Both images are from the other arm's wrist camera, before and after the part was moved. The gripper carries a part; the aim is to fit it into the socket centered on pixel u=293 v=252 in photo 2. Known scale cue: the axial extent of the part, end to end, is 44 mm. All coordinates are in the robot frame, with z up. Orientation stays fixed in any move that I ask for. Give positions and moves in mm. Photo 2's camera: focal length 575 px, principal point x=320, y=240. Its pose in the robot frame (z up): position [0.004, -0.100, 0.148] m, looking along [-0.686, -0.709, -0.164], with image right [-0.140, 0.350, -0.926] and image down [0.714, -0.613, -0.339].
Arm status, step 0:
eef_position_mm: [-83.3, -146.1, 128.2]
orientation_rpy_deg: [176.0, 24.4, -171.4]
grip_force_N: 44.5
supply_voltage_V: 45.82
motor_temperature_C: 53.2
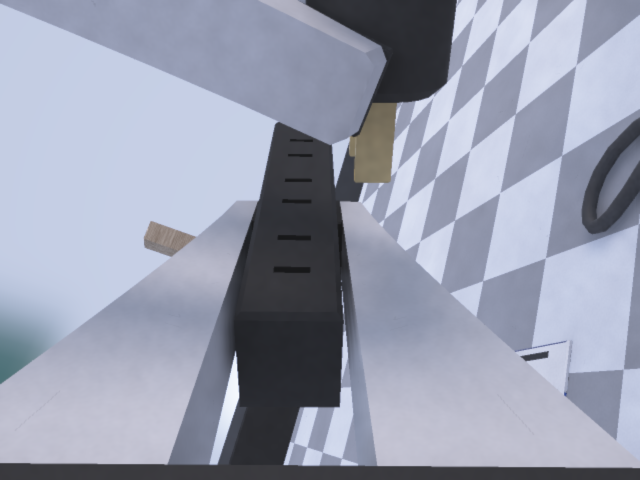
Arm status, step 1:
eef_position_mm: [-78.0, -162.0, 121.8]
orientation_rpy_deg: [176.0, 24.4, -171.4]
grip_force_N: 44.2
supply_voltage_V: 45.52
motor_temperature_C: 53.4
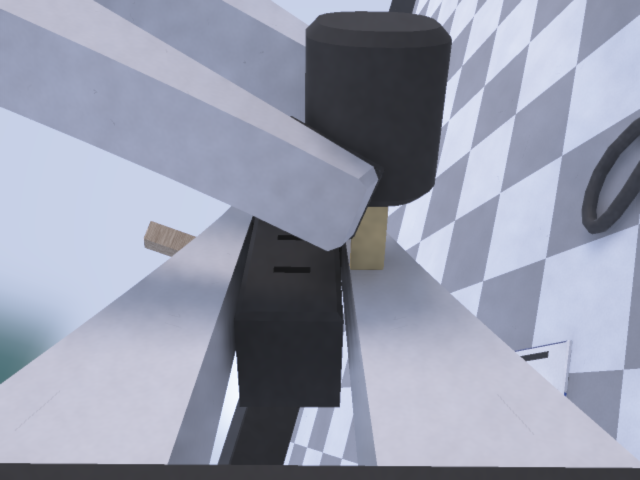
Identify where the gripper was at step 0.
[-83.3, -146.1, 128.2]
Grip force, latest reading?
44.2 N
